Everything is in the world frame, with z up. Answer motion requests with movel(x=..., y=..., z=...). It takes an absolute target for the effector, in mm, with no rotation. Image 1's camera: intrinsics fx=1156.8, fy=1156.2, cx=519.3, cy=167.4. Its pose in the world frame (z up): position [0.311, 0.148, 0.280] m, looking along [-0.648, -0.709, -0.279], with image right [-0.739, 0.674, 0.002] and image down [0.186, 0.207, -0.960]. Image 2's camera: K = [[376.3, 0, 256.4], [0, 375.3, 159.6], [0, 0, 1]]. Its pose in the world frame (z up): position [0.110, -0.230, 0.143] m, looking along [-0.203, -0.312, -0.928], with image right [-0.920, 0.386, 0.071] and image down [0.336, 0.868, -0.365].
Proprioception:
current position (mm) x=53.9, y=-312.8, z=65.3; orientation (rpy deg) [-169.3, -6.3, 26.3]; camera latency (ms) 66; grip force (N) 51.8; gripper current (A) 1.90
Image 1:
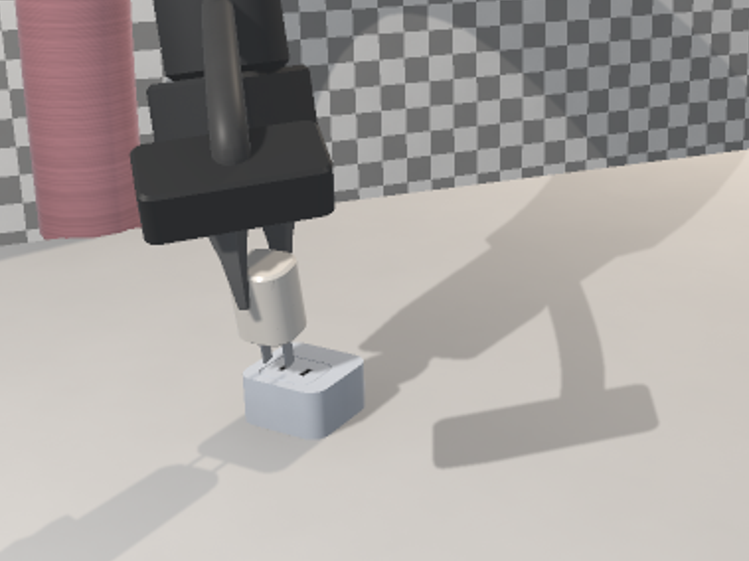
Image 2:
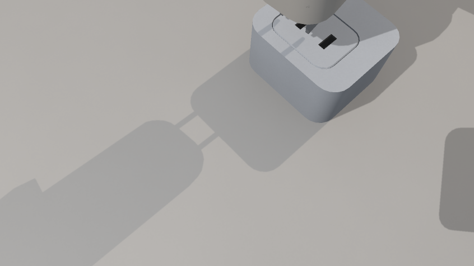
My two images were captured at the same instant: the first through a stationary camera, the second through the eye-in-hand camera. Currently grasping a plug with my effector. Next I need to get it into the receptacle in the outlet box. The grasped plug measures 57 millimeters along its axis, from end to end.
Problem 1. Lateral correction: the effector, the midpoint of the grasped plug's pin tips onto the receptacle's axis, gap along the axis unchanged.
movel(x=48.2, y=-307.6, z=65.3)

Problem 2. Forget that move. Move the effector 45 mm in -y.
movel(x=53.9, y=-357.8, z=65.3)

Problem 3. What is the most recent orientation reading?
[-169.3, -6.3, 26.3]
